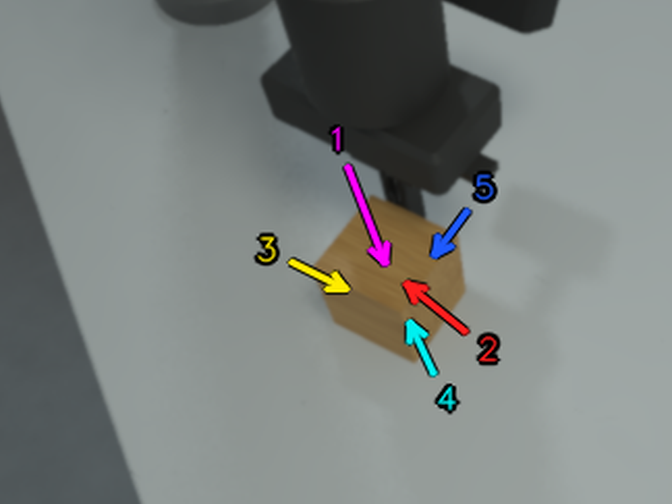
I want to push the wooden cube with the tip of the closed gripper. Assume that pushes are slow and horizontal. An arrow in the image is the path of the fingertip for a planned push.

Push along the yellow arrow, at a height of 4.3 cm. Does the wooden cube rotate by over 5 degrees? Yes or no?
Yes
